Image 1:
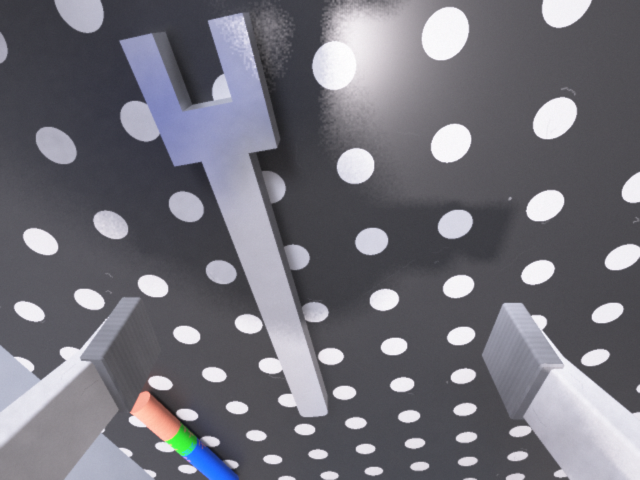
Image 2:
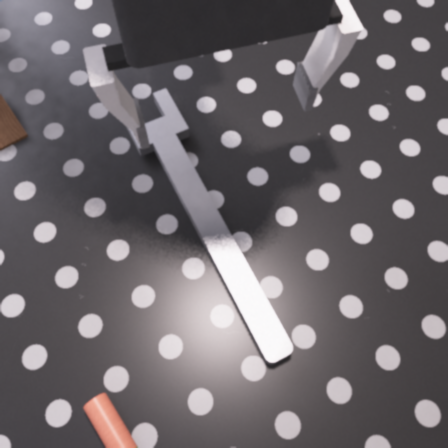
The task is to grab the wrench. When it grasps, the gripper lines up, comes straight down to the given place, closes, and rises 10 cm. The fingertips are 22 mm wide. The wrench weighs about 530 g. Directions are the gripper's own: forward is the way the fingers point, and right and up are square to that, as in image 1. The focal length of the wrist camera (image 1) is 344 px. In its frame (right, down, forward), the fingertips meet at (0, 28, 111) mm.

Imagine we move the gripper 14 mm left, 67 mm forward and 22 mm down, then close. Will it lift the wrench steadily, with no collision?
Yes.

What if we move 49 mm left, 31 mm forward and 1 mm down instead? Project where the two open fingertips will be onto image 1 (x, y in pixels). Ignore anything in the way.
(64, 265) and (335, 269)

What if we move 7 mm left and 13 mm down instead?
(141, 352) and (459, 357)
